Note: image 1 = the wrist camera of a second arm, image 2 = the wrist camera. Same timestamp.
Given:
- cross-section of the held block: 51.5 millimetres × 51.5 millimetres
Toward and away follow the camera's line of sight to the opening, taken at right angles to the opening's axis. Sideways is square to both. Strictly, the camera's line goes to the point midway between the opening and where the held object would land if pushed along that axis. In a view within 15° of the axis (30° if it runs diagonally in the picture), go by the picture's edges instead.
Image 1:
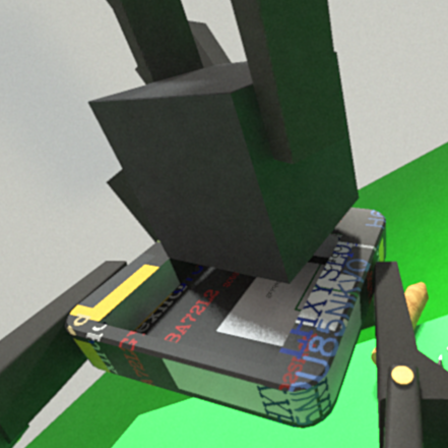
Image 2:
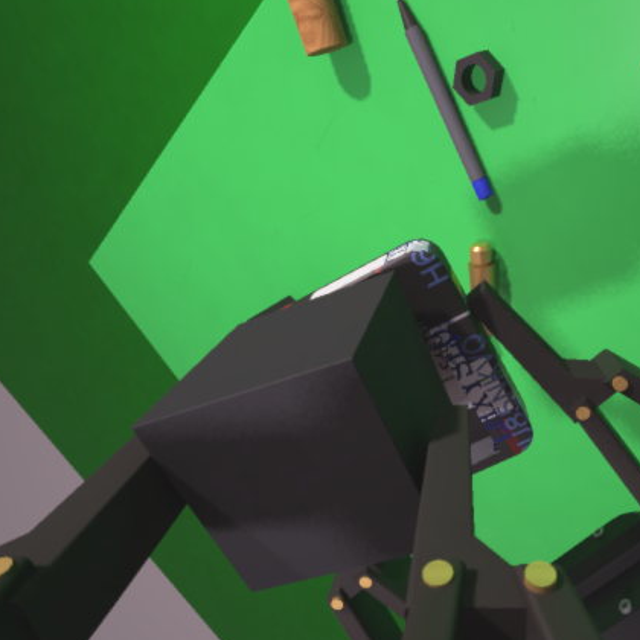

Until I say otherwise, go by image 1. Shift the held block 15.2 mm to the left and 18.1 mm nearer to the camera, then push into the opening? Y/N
No. Swing the held block's back end 4° to the right and 3° nearer to the camera, pivoting on its leading end. Twist it 7° anticlockwise, as seen from its back end. Then make that move, and guide it straight in.
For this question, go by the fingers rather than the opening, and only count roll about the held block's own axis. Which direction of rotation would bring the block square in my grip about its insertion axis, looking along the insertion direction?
Clockwise
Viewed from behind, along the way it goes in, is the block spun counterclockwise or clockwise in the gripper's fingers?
counterclockwise
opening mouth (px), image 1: (235, 272)
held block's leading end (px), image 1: (270, 226)
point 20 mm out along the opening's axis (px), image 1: (219, 221)
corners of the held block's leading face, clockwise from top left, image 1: (168, 258), (257, 189), (359, 198), (289, 284)
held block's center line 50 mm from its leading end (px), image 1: (226, 88)
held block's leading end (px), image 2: (351, 371)
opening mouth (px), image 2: (388, 424)
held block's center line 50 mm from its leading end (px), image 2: (301, 477)
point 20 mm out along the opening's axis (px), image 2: (382, 460)
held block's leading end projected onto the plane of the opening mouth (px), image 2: (352, 367)
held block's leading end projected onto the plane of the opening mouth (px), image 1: (271, 232)
